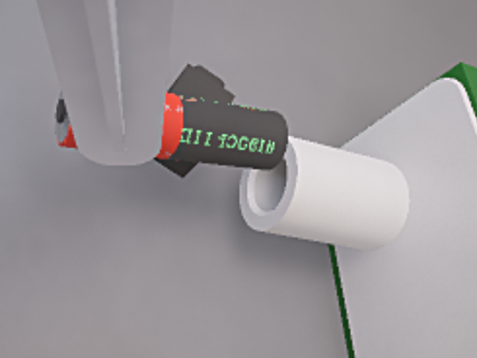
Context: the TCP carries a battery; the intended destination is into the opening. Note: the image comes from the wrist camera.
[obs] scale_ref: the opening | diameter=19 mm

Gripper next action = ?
Swing the battery's tail end 5° up in the image and 4° farther from the camera, pivoting on its leading end. Shift the battery 12.8 mm down in the image and 6.0 mm farther from the camera. Then slide it straight in.

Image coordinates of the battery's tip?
(270, 140)

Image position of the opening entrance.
(266, 181)

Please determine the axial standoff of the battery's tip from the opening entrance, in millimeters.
6.0 mm

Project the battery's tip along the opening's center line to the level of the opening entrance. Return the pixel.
(286, 144)
